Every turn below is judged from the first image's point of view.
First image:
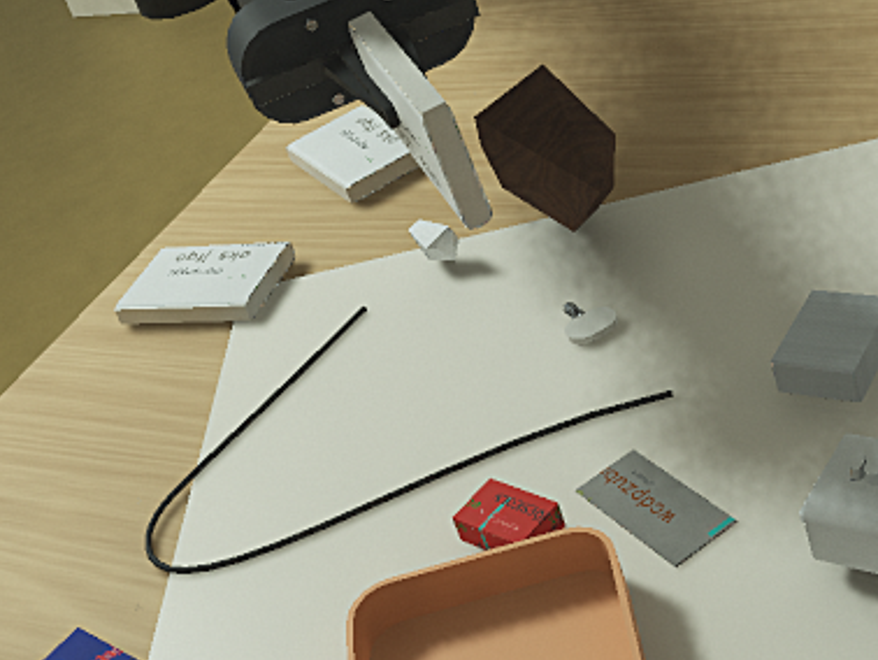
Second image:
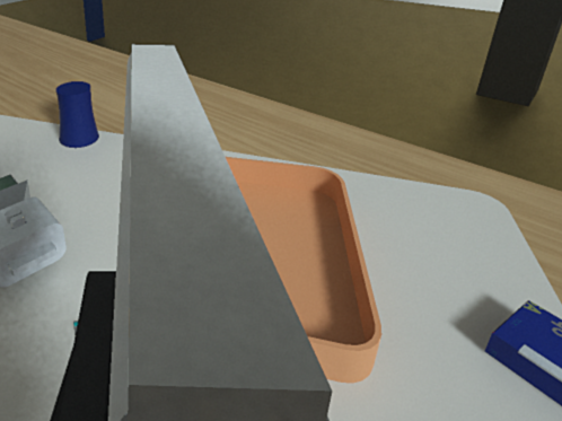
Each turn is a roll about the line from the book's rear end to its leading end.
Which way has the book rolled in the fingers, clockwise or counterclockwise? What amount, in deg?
4° counterclockwise
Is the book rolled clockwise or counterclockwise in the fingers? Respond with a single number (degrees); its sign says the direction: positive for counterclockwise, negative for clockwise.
4
